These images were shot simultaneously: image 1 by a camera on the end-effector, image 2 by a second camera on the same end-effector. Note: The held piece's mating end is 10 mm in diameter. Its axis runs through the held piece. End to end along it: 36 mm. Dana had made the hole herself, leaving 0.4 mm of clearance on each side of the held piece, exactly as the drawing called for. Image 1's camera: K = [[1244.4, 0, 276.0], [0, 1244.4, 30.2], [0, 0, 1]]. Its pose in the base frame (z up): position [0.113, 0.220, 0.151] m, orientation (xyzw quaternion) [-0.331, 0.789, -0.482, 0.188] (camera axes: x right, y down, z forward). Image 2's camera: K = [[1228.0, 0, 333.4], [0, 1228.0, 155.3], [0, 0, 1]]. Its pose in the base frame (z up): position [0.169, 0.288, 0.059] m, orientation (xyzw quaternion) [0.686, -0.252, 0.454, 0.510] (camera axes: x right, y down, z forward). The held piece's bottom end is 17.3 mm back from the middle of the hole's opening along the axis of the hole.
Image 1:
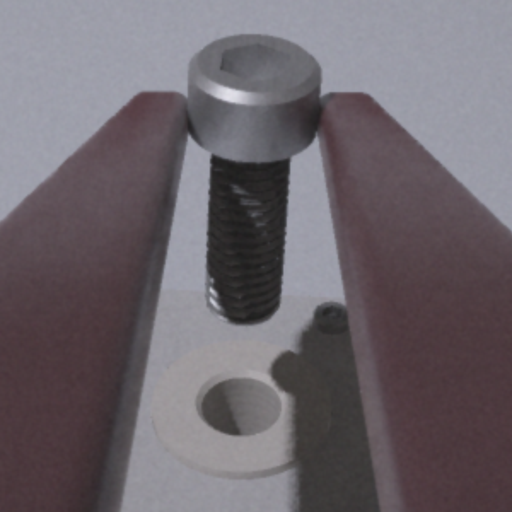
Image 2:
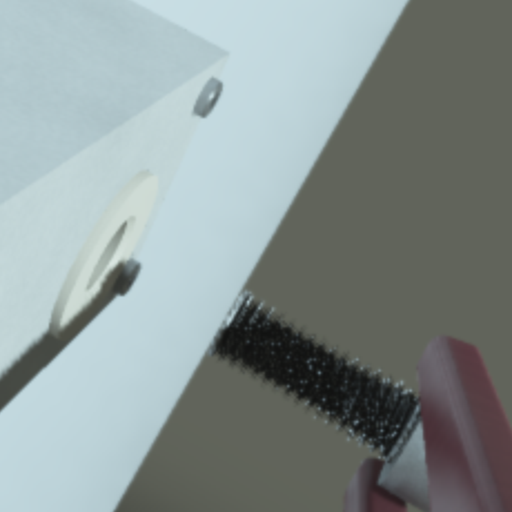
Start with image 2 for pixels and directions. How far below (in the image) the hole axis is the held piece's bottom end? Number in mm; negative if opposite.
0.0
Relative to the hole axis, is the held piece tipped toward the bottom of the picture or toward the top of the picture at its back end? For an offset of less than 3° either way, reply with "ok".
ok
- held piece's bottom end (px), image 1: [242, 302]
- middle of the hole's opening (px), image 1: [241, 401]
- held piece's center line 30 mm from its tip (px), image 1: [253, 104]
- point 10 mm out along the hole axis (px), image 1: [242, 345]
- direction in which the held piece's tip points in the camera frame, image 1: [-0.05, 0.88, 0.48]
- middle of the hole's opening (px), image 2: [110, 257]
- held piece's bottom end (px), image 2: [226, 321]
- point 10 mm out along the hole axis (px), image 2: [177, 294]
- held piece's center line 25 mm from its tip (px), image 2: [393, 421]
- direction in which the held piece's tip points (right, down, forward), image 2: [-0.86, -0.50, 0.07]
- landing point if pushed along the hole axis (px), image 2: [110, 258]
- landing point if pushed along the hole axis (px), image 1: [241, 402]
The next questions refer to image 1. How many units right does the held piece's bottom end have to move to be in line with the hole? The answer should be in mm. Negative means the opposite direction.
0.0
